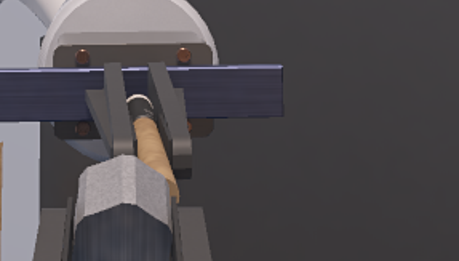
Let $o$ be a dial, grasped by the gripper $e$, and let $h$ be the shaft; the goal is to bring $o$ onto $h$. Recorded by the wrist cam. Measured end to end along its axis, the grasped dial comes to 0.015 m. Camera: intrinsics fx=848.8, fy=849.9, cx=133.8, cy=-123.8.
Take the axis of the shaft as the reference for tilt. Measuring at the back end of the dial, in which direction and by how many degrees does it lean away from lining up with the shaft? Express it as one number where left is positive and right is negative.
+6°

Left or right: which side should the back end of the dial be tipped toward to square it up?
Right

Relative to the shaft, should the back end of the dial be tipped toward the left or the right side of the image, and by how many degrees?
Toward the right side, 6 degrees

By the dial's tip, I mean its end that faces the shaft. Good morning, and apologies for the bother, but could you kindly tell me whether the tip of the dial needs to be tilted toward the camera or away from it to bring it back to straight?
Away

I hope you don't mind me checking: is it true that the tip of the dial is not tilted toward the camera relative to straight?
No

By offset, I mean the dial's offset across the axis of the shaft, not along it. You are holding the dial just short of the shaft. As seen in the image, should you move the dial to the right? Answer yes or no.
Yes

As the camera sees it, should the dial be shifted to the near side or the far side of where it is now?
the far side
